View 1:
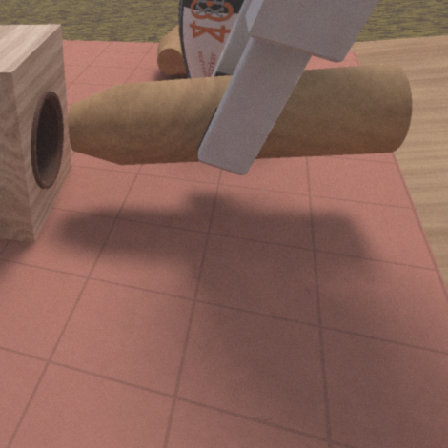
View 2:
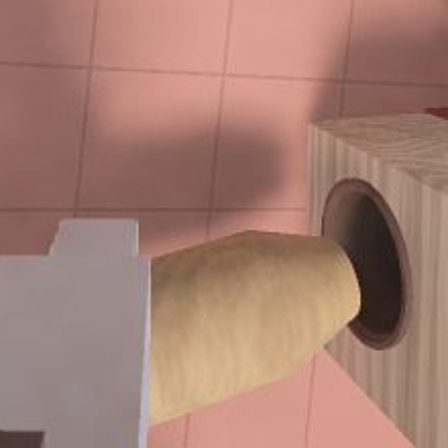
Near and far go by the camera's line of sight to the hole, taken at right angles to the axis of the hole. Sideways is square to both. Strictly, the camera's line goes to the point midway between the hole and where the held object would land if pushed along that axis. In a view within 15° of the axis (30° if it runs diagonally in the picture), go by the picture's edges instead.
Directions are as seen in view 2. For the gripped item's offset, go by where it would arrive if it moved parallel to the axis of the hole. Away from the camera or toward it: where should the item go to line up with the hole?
Away from it
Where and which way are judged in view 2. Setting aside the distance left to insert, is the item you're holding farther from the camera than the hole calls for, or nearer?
Nearer
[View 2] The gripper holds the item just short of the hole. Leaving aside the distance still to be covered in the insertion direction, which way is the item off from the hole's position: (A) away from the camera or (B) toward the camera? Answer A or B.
B
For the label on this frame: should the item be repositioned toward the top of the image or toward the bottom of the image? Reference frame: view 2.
Top
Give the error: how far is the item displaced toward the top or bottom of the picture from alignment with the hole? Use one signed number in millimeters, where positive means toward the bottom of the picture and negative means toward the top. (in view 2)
+2.5 mm
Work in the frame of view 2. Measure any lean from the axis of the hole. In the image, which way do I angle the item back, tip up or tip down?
Tip down
